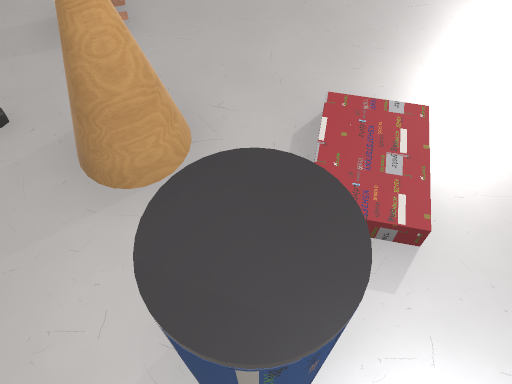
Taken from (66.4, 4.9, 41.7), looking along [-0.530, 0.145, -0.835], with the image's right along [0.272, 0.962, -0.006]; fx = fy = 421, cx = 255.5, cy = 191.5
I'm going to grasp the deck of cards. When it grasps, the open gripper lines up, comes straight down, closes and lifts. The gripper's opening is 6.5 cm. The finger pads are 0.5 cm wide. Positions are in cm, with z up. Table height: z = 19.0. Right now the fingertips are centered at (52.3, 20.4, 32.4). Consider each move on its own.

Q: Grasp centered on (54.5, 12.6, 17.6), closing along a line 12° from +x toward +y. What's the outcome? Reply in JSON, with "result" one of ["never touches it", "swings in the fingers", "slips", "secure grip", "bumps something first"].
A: {"result": "bumps something first"}

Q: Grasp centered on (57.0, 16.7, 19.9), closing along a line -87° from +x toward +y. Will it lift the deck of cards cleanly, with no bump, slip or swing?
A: No
